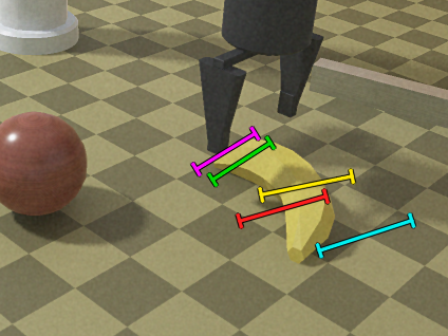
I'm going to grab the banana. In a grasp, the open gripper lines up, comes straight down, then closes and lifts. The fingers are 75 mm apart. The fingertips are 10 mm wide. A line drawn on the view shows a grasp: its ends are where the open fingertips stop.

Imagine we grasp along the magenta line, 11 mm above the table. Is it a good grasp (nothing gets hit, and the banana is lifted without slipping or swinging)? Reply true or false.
false
